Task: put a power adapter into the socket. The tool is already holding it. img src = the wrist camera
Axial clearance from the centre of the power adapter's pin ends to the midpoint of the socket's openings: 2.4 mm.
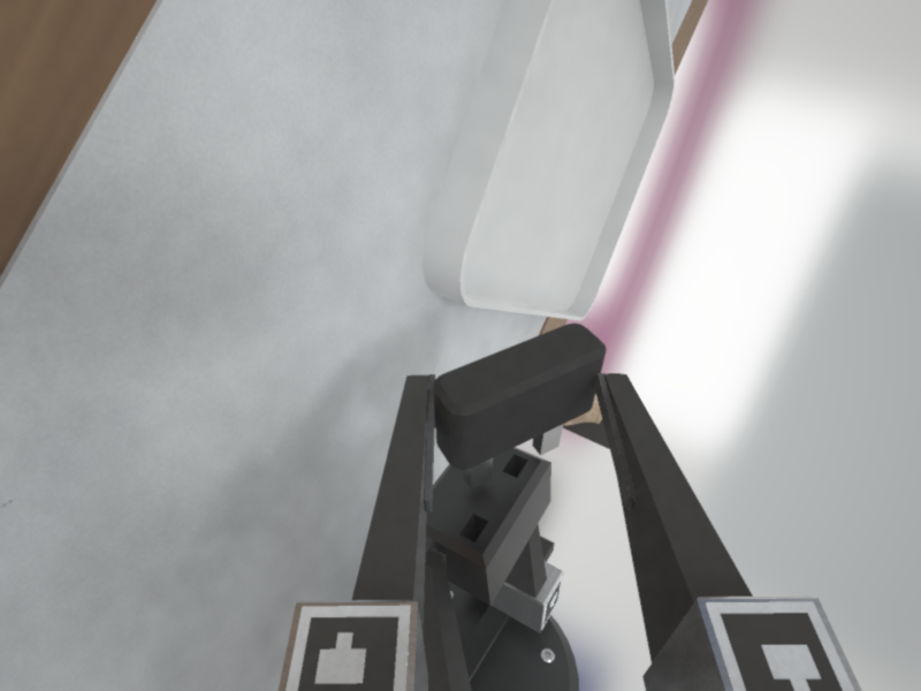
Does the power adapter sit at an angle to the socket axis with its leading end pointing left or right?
left
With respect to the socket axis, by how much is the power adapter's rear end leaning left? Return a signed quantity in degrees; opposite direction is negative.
-5
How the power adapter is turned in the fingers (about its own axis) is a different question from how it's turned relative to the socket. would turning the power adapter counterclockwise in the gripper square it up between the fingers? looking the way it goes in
no
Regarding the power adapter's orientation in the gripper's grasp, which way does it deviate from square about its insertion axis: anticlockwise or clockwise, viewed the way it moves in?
Anticlockwise
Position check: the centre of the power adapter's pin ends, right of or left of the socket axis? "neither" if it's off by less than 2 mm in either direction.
right
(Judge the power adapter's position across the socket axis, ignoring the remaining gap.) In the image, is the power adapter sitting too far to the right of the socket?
Yes
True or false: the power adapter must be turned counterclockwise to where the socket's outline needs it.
True
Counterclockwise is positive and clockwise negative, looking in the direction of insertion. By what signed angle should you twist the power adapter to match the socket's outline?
+28°
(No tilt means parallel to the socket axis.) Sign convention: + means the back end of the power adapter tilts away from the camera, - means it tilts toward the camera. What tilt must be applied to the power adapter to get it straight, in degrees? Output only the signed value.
+3
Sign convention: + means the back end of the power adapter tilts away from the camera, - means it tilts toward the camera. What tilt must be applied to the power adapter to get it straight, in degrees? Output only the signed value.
+3
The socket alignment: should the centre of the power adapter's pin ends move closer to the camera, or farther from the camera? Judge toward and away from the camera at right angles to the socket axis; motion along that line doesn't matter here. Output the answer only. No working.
closer
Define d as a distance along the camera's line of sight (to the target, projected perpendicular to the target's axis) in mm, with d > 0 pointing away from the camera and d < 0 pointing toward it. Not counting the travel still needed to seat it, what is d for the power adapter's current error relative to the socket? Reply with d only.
8.3
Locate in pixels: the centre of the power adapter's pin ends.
(512, 463)
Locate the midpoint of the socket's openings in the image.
(495, 495)
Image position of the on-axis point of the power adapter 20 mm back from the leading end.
(517, 416)
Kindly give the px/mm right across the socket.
3.8
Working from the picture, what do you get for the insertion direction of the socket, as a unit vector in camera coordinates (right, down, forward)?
[0.09, 0.76, 0.64]
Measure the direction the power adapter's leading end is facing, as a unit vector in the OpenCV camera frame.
[0.00, 0.73, 0.68]
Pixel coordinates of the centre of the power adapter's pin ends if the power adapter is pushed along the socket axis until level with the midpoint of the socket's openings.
(512, 468)
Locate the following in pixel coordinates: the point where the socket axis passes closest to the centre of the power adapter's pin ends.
(495, 489)
